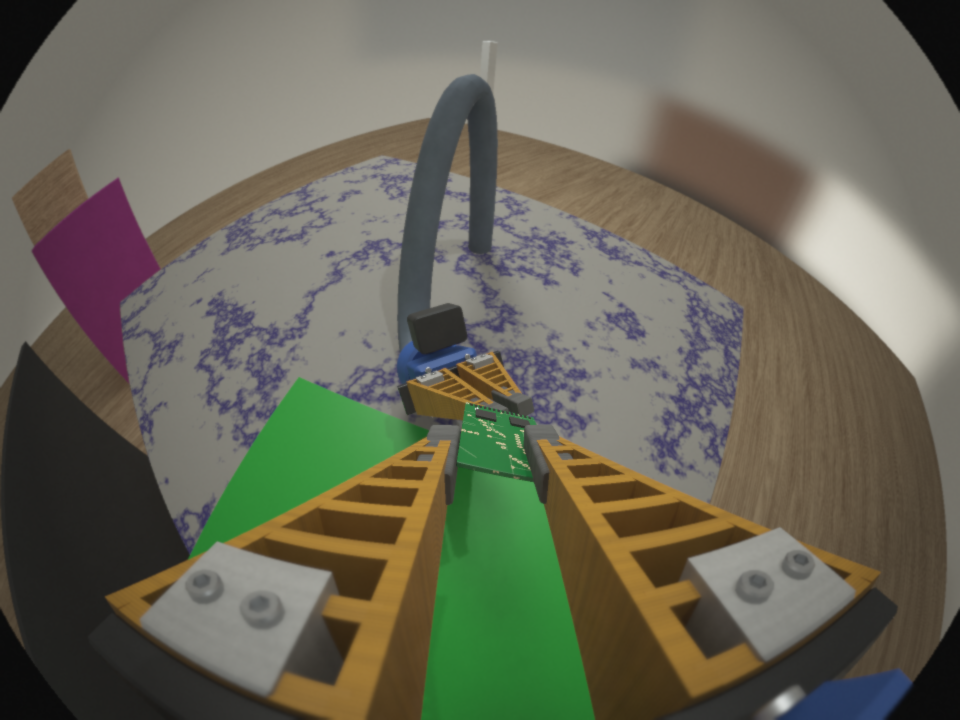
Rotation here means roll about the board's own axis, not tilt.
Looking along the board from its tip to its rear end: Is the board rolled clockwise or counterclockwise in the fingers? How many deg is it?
counterclockwise, 14 degrees

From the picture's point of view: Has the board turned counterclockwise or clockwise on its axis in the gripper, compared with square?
clockwise

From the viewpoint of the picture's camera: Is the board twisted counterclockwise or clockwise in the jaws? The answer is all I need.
clockwise
